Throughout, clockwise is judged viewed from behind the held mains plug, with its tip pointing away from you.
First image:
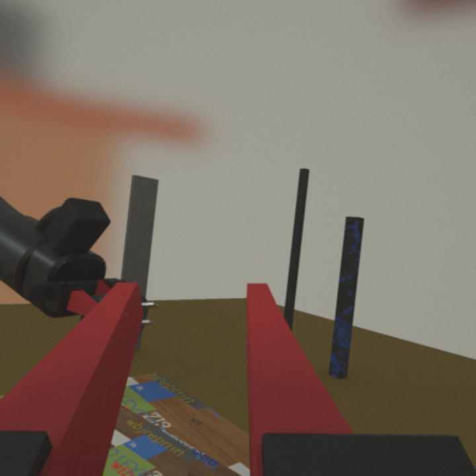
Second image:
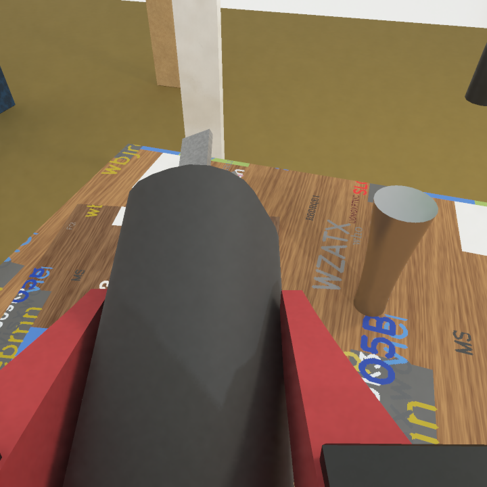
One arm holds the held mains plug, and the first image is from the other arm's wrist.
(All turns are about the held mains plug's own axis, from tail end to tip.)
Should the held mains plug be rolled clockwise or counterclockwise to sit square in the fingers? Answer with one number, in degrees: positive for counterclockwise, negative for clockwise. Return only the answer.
-24
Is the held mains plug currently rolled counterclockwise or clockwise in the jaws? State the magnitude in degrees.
Counterclockwise, 24 deg
